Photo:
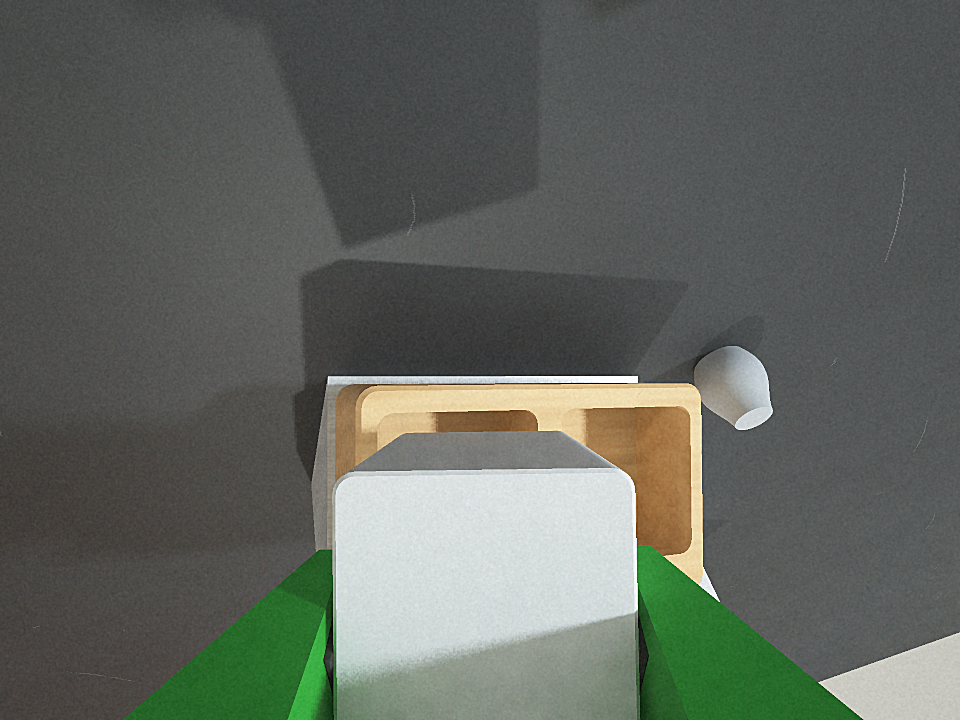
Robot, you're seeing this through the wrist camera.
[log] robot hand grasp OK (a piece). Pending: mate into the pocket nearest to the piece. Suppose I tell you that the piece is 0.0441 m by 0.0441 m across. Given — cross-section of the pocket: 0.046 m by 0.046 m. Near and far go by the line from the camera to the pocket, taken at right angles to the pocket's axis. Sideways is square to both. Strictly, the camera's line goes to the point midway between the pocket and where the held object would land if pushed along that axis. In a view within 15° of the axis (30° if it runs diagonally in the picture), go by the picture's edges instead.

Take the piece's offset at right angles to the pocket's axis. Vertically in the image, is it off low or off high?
Low
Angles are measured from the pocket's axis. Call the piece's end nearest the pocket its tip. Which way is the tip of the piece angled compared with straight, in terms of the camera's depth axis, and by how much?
Away from the camera, 18°
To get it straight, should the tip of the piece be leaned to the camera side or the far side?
Lean it 18° to the camera side.
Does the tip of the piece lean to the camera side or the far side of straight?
It leans to the far side, by 18°.
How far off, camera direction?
3 mm too far from the camera.
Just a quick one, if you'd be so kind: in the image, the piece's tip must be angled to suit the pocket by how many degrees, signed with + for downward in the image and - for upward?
+11°
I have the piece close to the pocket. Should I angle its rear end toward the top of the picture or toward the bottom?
Top
